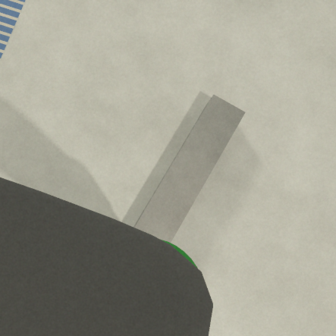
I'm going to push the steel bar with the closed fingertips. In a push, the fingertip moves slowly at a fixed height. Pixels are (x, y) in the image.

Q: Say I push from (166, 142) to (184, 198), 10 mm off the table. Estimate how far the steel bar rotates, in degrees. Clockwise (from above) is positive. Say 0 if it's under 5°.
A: 0
